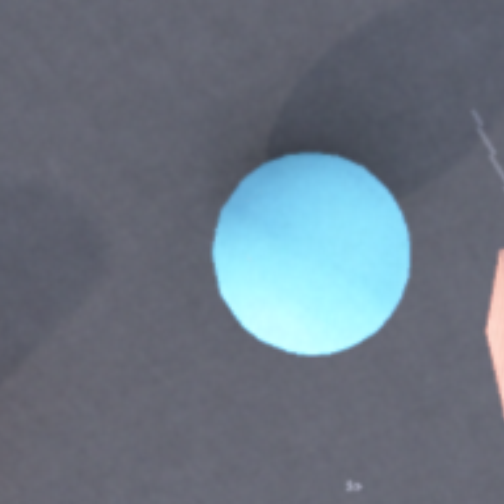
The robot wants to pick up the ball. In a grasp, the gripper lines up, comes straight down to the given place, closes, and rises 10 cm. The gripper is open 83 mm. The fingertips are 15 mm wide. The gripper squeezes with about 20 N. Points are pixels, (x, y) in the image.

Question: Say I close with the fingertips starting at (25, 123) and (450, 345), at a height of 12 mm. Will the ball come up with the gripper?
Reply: Yes
